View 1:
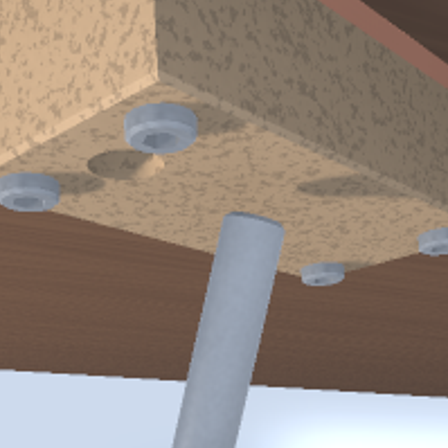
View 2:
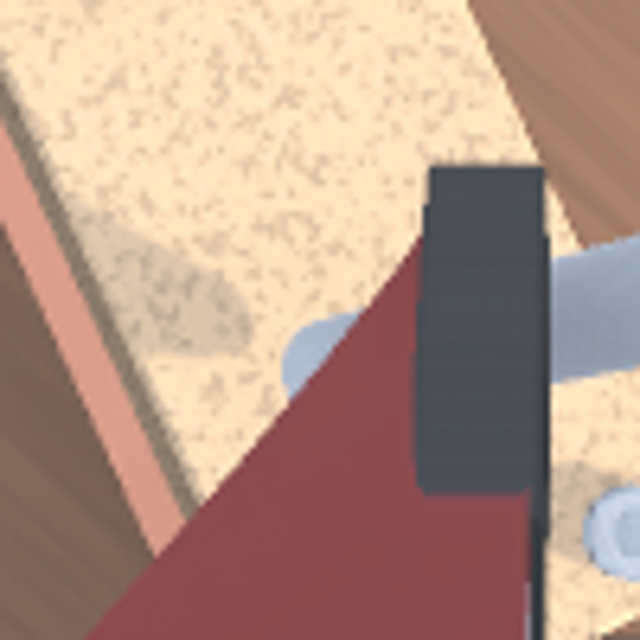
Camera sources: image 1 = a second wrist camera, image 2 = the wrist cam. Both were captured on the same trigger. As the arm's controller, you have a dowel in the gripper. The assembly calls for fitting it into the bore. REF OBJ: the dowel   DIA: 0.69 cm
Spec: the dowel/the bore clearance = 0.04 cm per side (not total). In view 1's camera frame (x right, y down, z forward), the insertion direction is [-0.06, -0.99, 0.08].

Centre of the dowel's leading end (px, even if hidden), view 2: (324, 373)
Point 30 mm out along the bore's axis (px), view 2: (584, 561)
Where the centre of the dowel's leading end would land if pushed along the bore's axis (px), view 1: (253, 186)
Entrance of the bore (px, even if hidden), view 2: (467, 540)
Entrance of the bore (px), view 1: (125, 165)
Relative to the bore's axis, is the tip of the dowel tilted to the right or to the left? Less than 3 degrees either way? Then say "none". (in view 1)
Right
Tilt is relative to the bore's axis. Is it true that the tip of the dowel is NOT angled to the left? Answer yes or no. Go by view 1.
yes
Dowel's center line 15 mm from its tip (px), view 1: (224, 353)
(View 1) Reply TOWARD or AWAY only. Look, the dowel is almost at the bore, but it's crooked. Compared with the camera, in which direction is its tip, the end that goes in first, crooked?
TOWARD
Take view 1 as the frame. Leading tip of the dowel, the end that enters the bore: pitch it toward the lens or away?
Away
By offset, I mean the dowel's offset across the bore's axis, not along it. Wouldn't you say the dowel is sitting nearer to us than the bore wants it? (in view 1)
No
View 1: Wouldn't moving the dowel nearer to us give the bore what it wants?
Yes
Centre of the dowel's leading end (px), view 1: (255, 218)
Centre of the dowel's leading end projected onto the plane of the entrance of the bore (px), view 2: (316, 374)
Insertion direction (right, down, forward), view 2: [-0.26, 0.15, 0.96]
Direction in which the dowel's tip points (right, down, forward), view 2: [-0.55, 0.21, 0.81]
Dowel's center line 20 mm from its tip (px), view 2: (484, 337)
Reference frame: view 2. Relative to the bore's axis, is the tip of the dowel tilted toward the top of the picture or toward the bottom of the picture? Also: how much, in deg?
4.7 degrees down
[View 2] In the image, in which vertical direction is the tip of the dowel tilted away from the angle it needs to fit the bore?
Down
